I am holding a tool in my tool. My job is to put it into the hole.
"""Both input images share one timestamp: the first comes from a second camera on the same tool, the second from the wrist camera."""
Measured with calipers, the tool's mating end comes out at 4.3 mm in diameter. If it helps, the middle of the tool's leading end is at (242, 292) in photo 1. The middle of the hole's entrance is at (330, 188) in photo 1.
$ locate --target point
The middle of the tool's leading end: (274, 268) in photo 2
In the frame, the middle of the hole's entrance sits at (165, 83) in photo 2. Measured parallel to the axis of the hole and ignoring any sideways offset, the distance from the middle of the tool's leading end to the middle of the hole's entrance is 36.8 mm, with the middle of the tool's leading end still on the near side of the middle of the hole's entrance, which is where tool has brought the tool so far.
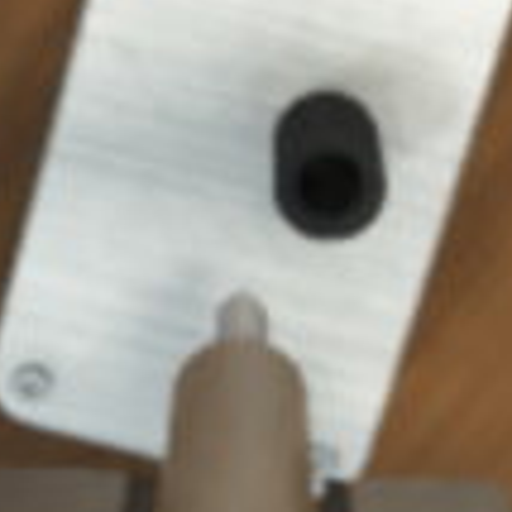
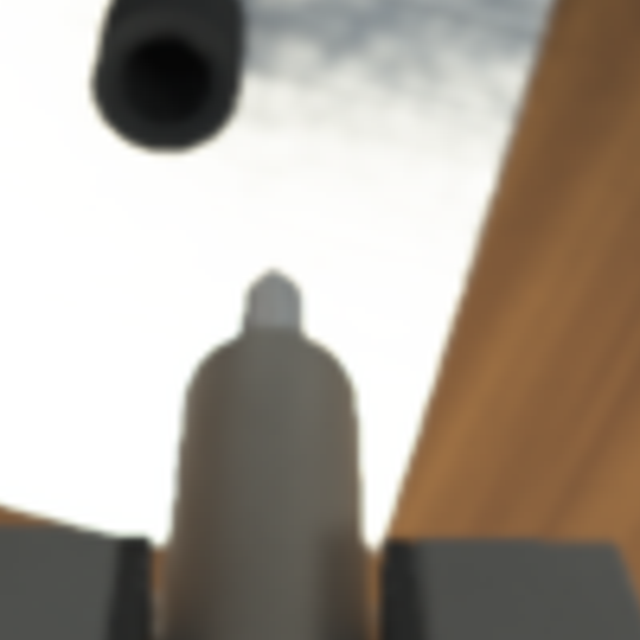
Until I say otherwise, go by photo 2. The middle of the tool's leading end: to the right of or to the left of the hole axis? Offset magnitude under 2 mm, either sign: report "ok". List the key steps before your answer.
Tip at (274, 268), hole at (165, 83)
Gap along the axis ≈ 36.8 mm
Pushed straight in, it lands at (278, 107)
Its miss has a component of 114.8 px to the right
Scale that way ≈ 13.16 px/mm
Offset = 114.8 / 13.16 = 8.7 mm
Answer: right
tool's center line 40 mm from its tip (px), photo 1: (237, 484)
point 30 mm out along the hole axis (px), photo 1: (339, 286)
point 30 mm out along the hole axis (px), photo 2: (146, 207)
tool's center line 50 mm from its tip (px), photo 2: (265, 604)
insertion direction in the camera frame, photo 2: [0.01, -0.28, 0.96]
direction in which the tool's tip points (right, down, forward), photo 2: [0.01, -0.28, 0.96]
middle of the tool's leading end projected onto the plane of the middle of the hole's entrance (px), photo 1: (245, 170)
